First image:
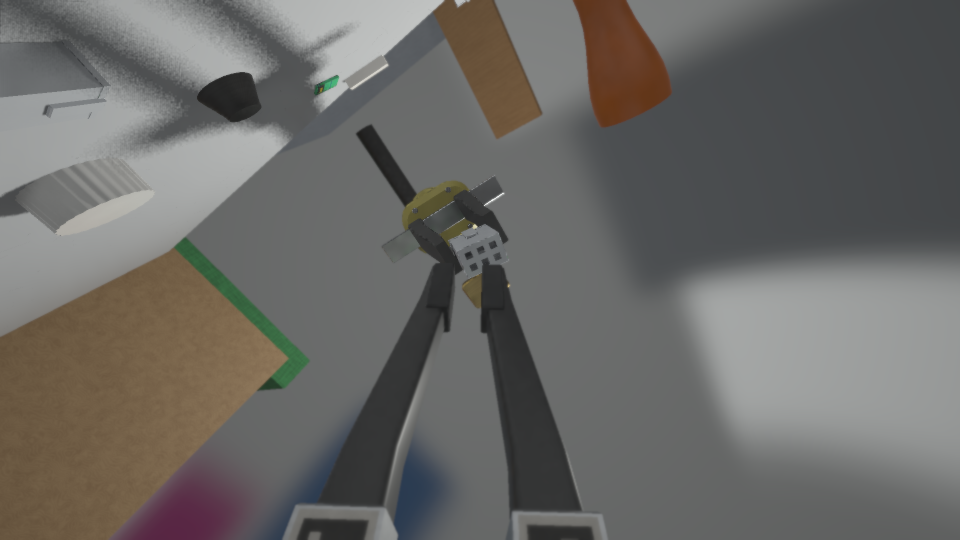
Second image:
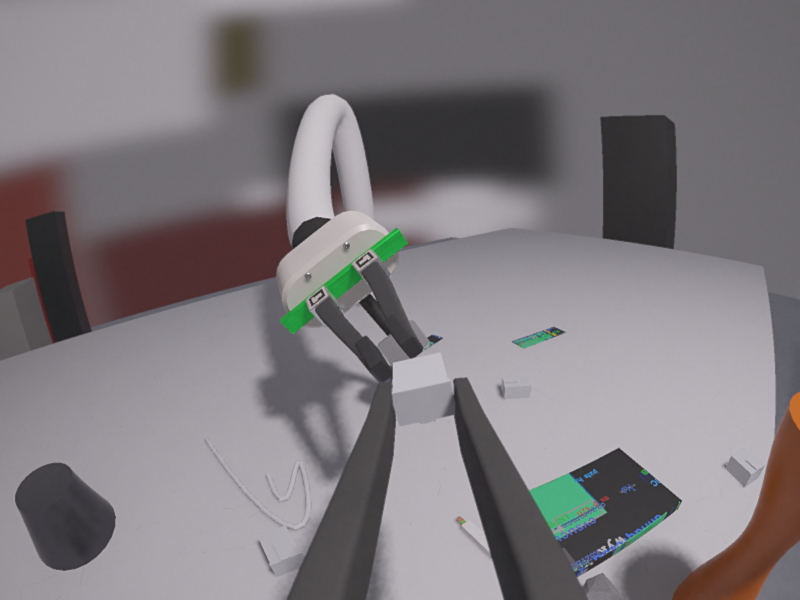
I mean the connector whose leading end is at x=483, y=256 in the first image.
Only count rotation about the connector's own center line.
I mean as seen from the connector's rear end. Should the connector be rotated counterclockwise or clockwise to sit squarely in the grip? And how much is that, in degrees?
clockwise, 9 deg
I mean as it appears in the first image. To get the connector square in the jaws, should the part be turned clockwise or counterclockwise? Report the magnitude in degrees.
counterclockwise, 9 deg
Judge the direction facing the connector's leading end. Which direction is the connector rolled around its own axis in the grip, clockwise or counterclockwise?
clockwise
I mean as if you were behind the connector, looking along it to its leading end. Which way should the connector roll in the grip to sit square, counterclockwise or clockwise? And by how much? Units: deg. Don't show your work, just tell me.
clockwise, 9 deg
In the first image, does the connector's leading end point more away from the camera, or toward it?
toward
